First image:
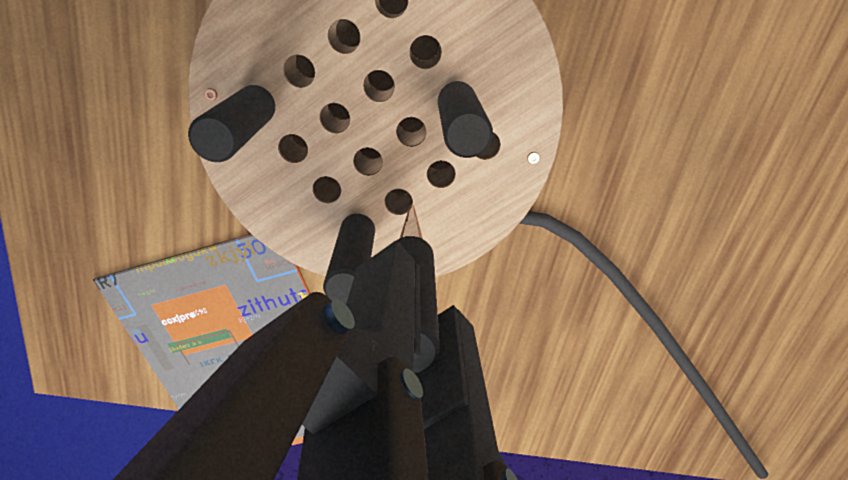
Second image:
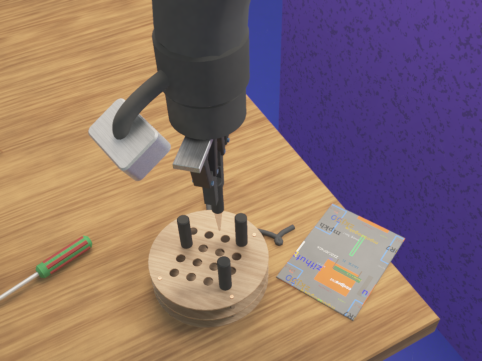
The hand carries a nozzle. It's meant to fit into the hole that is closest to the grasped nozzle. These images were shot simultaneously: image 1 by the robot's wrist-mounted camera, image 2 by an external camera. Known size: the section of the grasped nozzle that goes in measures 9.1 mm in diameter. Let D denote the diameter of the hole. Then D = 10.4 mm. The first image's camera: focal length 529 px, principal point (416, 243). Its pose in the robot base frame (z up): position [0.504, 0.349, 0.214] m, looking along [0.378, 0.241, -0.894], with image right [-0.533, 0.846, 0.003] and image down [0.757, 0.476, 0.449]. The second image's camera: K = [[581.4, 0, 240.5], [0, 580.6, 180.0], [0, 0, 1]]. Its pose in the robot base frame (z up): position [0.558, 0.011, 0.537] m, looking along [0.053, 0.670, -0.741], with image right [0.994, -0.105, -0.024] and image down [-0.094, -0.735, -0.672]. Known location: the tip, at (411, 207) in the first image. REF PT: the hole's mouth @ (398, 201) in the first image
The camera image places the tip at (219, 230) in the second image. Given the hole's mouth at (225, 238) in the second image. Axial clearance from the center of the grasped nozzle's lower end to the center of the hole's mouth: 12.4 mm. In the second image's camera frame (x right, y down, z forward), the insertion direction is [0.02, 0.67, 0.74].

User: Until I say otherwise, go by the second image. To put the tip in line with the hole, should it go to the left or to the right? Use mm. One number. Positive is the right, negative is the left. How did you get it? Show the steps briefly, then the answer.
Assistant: Tip at (219, 230), hole at (225, 238)
Gap along the axis ≈ 12.4 mm
Pushed straight in, it lands at (220, 237)
Its miss has a component of 4.9 px to the left
Scale that way ≈ 0.94 px/mm
Offset = 4.9 / 0.94 = 5.2 mm
So: 5.2

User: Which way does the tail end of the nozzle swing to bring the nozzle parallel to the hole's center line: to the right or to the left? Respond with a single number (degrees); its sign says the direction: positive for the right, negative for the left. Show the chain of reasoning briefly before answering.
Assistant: Tip at (219, 230)
30 mm back along its center line: (218, 212)
If it were straight, that would be at (218, 212)
The difference has a component of 0.0 px to the right
At about 0.99 px/mm, that's 0.0 / 0.99 = 0.0 mm
Its tail end leans asin(0.0 / 30) = 0° that way
So: 0

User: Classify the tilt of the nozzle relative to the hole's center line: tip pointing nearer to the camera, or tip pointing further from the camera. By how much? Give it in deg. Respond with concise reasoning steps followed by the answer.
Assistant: If it were straight, the nozzle would be seen about 37° from end-on
It's seen about 37° from end-on
Its tail end leans 37 - 37 = 0°
So: 0°

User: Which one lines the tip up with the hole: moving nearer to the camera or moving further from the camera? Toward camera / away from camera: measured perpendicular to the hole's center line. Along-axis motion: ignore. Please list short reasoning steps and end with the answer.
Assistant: The second image: tip at (219, 230), hole at (225, 238)
The first image: tip at (411, 207), hole at (398, 201)
Let g be the gap along the axis, d the offset away from the second image's camera, and s the offset to the right in the second image
s ≈ -5.3 mm
In the second image it looks 9.3 mm out along the axis: 0.6 g + 0.8 d + 0.01 s = 9.3
In the first image it looks 4.6 mm across the axis (right is positive): 0.88 d - 0.48 s = 4.6
Solving: g = 12.5 mm, d = 2.3 mm
So: nearer
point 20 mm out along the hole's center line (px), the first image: (396, 225)
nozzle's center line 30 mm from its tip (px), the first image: (411, 247)
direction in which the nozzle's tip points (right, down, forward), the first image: [0.00, -0.45, 0.89]
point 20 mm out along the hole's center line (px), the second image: (224, 227)
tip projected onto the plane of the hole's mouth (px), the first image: (412, 193)
